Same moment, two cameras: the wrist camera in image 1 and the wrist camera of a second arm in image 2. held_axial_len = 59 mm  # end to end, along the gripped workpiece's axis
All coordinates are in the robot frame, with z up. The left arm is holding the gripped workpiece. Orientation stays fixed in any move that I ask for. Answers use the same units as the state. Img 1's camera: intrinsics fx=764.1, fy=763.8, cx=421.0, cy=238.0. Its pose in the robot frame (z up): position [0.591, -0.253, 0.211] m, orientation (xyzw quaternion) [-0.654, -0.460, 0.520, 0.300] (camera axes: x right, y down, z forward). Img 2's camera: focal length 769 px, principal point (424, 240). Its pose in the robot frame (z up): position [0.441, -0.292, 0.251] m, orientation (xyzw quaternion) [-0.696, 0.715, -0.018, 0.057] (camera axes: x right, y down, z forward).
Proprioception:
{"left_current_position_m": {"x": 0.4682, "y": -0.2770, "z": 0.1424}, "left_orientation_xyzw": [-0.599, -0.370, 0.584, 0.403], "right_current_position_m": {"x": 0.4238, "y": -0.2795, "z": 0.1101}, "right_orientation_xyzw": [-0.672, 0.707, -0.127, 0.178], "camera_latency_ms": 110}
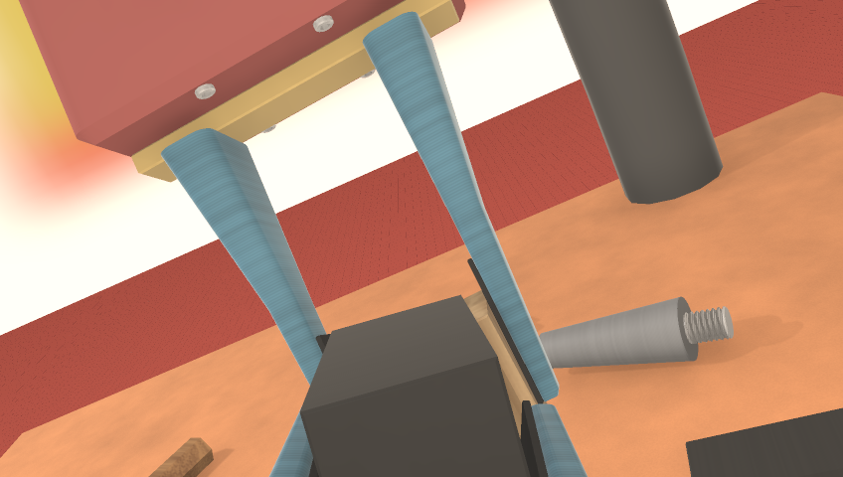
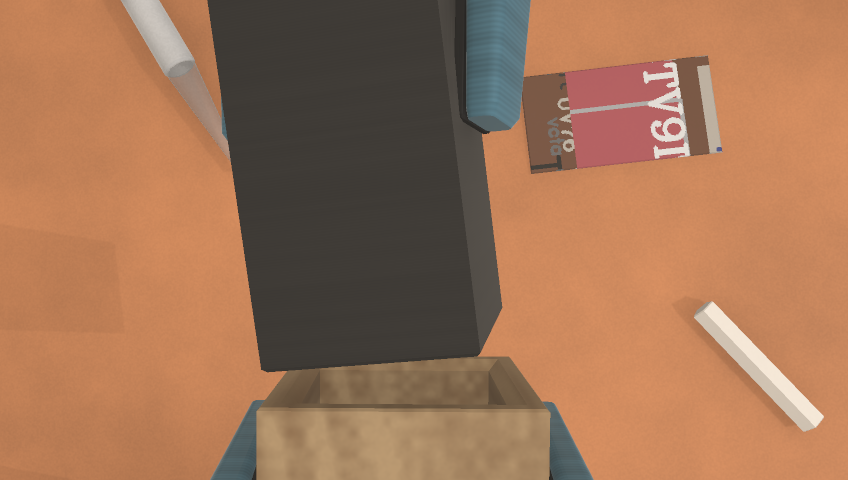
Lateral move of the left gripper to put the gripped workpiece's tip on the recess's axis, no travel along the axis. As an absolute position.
{"x": 0.4708, "y": -0.2771, "z": 0.1237}
